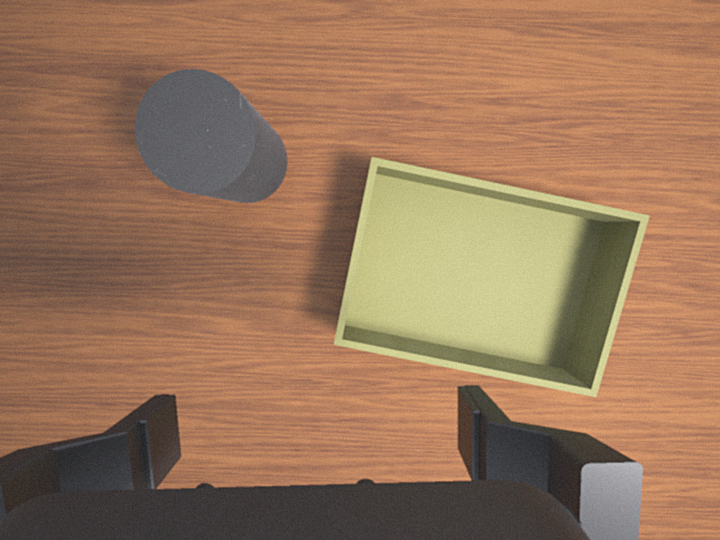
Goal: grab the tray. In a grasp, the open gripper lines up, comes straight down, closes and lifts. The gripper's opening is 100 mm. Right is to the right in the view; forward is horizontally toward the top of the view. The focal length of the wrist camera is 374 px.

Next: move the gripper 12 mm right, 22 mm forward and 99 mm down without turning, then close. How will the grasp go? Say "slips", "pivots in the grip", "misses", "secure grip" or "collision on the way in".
secure grip
